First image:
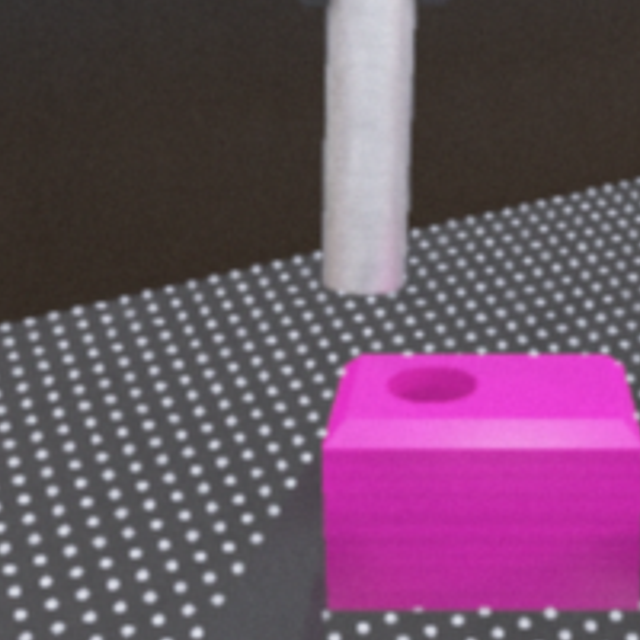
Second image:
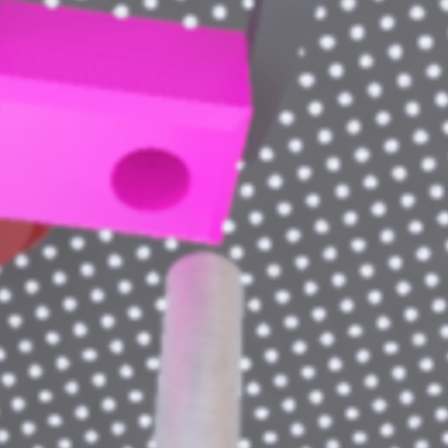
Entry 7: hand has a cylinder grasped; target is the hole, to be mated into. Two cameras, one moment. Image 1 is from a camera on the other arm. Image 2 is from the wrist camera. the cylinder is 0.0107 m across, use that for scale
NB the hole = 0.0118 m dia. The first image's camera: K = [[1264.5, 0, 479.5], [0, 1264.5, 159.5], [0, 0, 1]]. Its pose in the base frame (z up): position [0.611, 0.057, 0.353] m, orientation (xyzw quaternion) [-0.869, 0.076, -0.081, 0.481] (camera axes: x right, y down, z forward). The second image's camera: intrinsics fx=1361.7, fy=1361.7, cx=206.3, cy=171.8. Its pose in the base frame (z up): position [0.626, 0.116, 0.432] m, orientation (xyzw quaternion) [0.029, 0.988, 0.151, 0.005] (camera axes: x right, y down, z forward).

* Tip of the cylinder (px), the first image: (363, 281)
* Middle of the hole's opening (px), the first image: (432, 384)
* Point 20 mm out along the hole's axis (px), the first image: (430, 231)
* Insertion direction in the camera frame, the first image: [0.00, 0.97, 0.23]
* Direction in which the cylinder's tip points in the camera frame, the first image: [-0.05, 0.98, 0.19]
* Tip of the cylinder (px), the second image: (205, 281)
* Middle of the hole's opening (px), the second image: (150, 180)
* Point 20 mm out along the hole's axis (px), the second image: (148, 270)
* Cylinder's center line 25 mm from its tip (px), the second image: (198, 413)
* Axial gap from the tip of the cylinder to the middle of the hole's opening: 0.011 m
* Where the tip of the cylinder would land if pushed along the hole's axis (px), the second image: (203, 234)
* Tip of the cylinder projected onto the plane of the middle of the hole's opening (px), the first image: (365, 358)
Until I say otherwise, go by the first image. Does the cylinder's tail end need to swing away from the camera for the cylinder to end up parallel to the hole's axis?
No
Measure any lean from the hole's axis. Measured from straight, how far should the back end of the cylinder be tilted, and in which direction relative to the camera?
2°, toward the camera
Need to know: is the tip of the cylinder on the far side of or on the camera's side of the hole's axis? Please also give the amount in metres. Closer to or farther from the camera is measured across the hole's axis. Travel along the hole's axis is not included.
Far side, 0.009 m
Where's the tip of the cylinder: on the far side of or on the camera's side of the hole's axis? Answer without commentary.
Far side
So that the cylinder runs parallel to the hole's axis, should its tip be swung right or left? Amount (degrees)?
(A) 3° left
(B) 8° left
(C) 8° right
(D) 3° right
D
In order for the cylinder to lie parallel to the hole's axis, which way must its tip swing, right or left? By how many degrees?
Right, 3°
